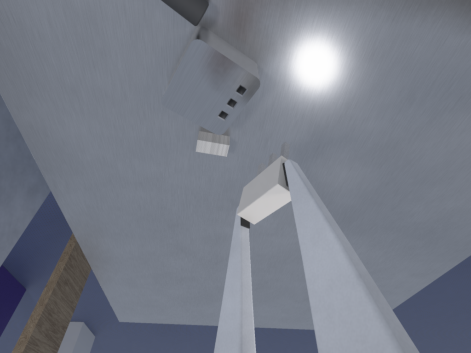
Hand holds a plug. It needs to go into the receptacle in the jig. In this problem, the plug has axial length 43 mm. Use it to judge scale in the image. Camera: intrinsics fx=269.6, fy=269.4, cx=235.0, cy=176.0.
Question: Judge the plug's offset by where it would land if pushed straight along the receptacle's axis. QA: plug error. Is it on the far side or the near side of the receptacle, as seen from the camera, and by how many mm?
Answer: Far side, 17.2 mm
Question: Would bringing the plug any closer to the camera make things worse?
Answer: No
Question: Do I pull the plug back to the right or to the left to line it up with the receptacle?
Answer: left
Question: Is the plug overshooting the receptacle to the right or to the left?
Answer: right
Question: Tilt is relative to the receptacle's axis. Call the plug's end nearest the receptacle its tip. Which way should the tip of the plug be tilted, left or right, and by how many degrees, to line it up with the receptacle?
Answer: Left, 12 degrees
